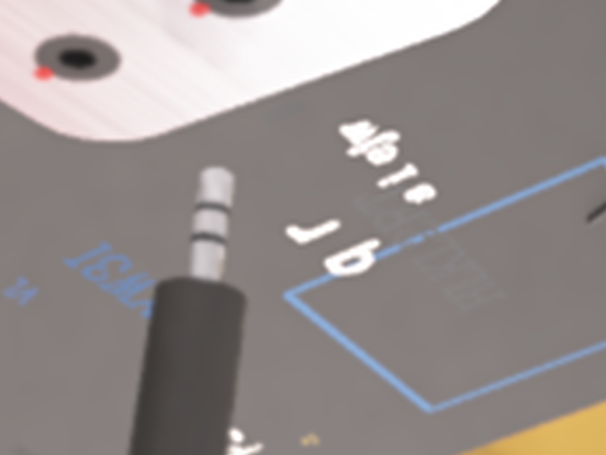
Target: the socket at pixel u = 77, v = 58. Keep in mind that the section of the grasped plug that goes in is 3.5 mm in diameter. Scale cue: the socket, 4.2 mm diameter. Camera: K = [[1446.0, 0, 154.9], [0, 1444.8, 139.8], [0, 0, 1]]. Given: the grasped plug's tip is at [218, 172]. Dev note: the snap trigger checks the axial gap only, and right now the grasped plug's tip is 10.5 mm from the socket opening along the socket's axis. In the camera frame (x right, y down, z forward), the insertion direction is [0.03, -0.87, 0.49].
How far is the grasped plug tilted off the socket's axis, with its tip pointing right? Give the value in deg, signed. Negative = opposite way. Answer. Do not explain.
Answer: 6.4
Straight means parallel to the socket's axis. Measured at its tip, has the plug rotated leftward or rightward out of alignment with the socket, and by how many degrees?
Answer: Rightward, 6.4°
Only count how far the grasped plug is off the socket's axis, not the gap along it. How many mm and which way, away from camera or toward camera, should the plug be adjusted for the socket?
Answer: 4.4 mm toward the camera.
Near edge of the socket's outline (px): [77, 47]
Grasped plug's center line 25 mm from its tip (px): [185, 401]
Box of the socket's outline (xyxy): [57, 47, 97, 68]
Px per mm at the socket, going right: 9.5
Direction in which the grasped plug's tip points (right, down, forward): [0.15, -0.87, 0.48]
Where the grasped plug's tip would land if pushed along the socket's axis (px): [219, 86]
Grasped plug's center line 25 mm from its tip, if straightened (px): [214, 403]
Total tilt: 6.4 degrees
